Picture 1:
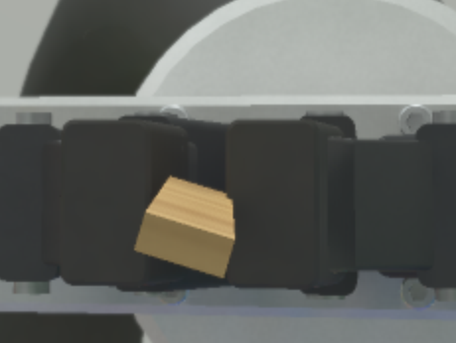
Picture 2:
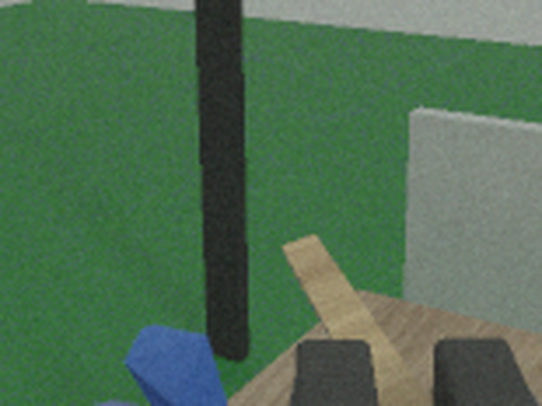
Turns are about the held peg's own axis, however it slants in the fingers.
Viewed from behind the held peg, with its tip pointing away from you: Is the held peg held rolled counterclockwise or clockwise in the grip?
Counterclockwise

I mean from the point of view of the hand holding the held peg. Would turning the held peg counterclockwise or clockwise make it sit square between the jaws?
Clockwise

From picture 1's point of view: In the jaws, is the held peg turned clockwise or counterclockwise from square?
Clockwise

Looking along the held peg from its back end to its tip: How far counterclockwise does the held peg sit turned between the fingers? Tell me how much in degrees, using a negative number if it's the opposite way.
17
